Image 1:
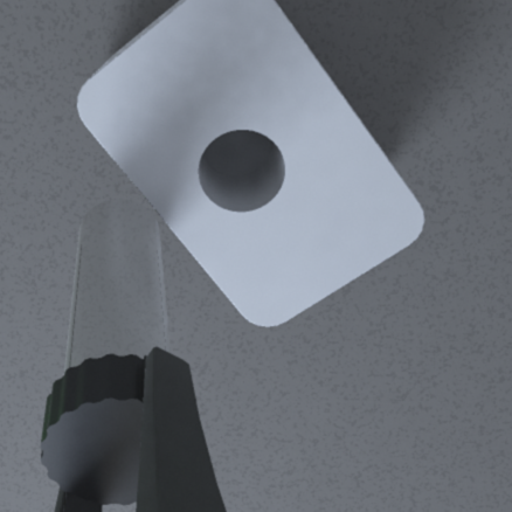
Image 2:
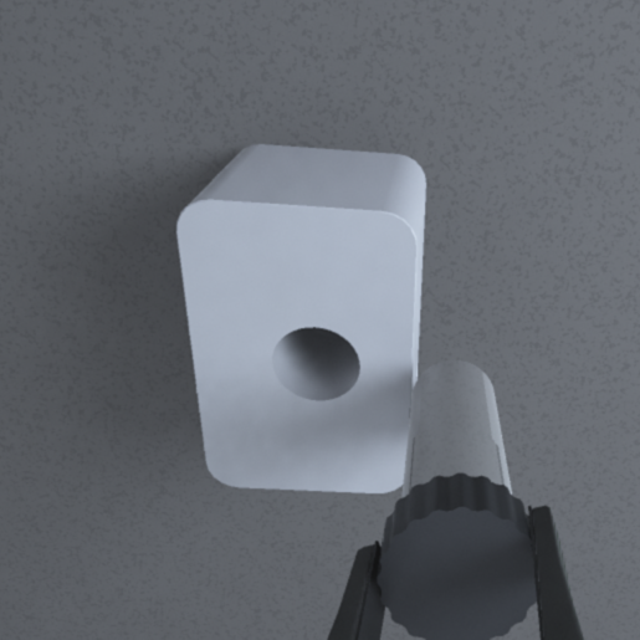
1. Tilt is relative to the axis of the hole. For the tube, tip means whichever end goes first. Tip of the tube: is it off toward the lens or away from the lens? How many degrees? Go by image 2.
Away from the lens, 12°

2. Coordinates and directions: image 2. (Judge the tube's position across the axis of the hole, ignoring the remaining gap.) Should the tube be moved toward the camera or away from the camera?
toward the camera

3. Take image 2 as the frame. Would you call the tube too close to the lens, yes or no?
No

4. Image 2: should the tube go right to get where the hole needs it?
no
